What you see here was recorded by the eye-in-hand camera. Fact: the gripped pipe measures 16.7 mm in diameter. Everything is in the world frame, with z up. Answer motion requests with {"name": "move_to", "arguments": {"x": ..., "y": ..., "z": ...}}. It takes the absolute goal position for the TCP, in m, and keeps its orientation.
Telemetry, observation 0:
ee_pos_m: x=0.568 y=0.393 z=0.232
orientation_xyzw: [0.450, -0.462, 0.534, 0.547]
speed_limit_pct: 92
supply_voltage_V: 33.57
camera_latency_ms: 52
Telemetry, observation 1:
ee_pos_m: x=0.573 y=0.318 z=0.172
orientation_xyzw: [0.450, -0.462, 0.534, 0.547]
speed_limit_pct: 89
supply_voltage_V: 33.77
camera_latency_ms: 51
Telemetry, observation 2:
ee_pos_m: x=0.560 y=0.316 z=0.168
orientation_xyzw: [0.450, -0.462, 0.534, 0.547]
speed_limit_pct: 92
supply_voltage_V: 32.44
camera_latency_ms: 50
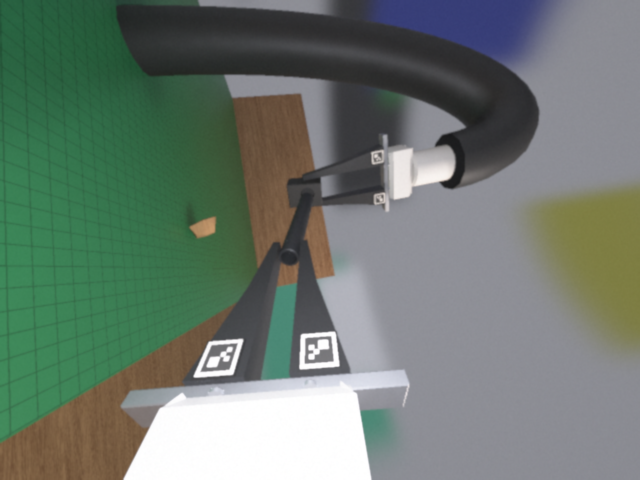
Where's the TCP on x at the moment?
0.560 m

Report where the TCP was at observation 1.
x=0.573 y=0.318 z=0.172
